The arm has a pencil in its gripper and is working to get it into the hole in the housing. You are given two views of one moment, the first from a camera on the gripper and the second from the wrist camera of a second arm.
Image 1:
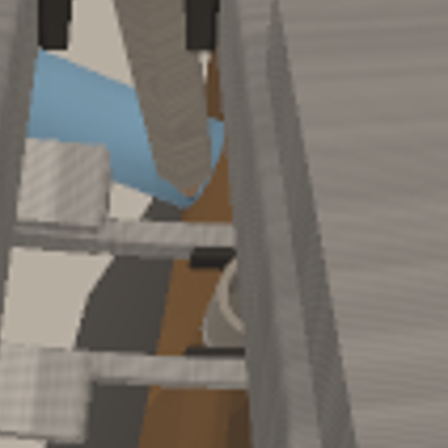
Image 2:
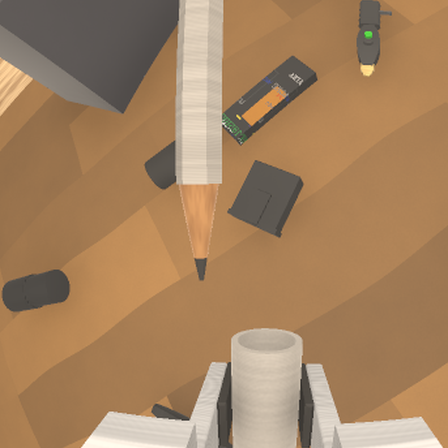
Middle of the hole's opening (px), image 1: (270, 292)
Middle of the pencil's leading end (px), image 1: (191, 196)
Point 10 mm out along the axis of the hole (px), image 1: (278, 280)
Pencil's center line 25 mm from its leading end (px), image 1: (181, 142)
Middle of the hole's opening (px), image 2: (266, 340)
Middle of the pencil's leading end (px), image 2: (201, 280)
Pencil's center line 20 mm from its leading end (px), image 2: (198, 160)
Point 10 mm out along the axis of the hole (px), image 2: (267, 294)
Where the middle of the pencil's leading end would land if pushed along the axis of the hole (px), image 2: (204, 363)
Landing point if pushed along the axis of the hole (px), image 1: (185, 221)
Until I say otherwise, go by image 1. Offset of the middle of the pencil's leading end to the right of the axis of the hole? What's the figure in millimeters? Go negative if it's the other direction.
-11.9
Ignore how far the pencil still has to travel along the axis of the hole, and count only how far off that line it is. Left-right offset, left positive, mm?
11.9 mm
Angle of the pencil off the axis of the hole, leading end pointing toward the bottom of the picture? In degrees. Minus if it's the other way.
1
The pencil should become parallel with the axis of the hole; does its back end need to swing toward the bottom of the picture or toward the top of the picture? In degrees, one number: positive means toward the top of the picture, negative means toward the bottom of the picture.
-1
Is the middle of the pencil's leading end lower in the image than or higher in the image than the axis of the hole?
Higher
